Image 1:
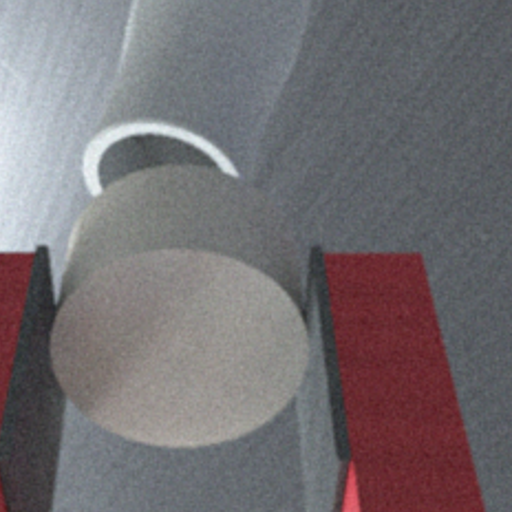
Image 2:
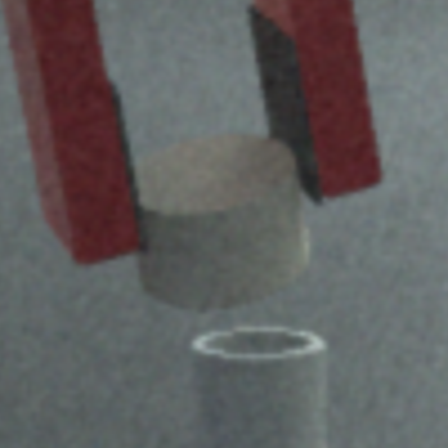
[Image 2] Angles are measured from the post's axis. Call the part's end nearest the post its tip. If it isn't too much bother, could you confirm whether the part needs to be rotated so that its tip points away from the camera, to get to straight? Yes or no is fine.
No

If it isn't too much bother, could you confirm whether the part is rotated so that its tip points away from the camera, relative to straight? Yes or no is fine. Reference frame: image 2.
Yes

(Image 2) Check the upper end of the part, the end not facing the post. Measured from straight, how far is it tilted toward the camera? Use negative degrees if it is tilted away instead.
17°

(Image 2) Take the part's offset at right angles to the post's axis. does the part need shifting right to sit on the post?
yes

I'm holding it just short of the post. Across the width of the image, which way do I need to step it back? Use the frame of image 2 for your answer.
To the right.

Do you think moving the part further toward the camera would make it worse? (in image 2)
Yes

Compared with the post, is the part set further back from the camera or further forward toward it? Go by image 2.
Further forward

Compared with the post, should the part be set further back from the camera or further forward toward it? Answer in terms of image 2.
Further back

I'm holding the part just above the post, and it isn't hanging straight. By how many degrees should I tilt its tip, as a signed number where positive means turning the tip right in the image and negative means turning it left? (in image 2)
-8°

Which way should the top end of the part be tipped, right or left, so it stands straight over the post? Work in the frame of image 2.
It should be tipped right.
